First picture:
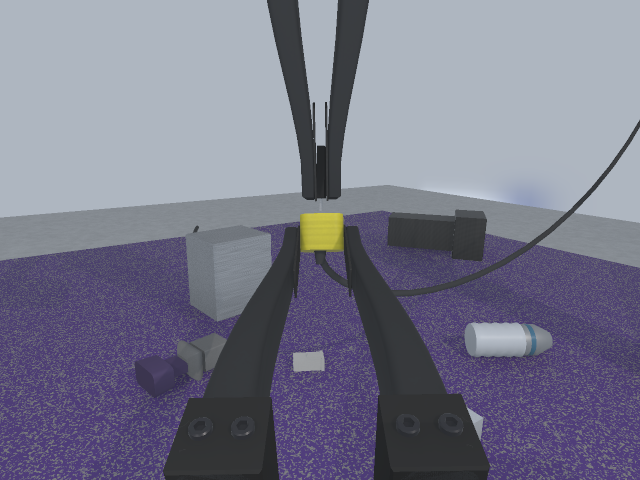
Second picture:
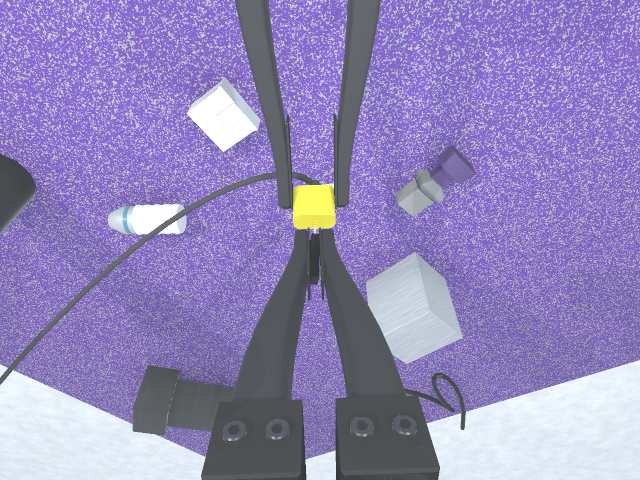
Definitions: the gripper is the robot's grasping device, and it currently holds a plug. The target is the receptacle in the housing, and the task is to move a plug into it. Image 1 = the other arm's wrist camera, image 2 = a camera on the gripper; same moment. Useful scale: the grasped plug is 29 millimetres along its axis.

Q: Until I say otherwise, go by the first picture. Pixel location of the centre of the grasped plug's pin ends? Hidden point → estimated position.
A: (321, 211)
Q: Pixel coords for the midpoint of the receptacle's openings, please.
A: (319, 215)
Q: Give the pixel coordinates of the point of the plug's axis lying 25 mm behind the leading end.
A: (321, 155)
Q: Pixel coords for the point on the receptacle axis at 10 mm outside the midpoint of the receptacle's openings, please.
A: (319, 193)
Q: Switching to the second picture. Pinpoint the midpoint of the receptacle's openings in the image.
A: (316, 221)
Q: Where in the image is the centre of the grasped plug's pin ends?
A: (314, 227)
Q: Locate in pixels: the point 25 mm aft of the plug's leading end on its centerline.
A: (314, 272)
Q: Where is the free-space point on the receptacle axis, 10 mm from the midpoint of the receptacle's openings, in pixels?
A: (316, 240)
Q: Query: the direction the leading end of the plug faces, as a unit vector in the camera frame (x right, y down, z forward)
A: [0.00, -0.79, 0.62]
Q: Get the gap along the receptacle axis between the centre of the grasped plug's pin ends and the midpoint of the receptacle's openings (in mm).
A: 2 mm
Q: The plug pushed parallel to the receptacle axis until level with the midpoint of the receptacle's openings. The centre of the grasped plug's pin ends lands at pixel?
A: (314, 223)
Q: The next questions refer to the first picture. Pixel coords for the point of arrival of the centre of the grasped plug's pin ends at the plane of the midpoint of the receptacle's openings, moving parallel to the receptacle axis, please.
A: (321, 216)
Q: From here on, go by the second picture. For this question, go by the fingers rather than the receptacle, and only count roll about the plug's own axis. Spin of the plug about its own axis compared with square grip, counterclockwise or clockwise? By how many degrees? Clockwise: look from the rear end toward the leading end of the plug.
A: Can't tell exactly from this view: somewhere between 30 degrees clockwise and 35 degrees counterclockwise. A closer look or another angle would help.
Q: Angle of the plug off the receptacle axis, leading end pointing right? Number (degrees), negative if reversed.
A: 2
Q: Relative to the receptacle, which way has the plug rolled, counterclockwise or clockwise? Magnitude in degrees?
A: Can't tell exactly from this view: somewhere between 36 degrees clockwise and 29 degrees counterclockwise. I'd look again from closer, or from another side.
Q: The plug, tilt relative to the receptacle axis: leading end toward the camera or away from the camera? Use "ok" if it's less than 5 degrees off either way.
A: away
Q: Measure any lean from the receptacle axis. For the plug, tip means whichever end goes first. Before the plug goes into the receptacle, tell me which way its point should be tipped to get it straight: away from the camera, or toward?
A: Toward
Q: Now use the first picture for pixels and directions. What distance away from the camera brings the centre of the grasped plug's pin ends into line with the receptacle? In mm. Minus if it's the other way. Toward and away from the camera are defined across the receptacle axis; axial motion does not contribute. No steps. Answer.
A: -1
